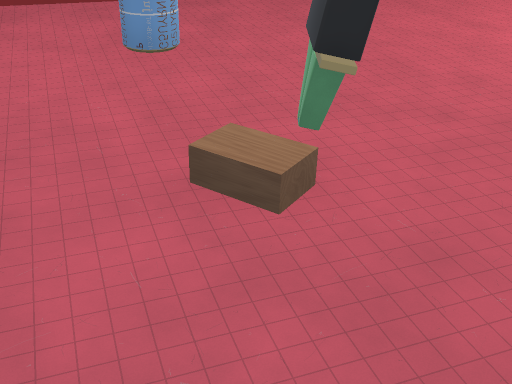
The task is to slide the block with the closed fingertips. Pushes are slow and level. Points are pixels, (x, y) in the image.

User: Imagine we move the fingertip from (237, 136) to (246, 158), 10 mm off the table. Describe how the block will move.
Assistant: It slides, and turns counterclockwise by about 20° (seen from above).
